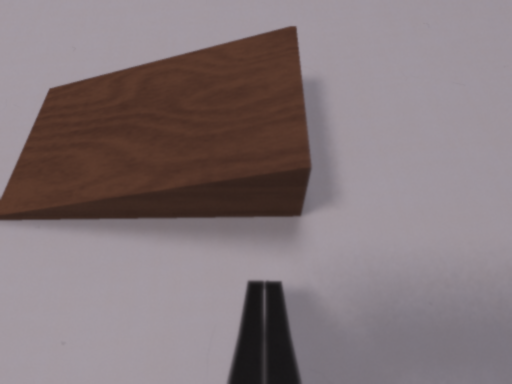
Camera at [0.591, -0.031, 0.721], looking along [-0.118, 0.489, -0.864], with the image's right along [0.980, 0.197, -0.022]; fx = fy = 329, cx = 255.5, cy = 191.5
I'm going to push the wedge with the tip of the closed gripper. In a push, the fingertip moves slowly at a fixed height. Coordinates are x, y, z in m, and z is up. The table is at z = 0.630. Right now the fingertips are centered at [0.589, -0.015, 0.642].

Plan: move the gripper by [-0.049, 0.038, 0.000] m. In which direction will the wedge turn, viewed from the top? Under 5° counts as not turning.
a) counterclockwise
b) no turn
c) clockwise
c
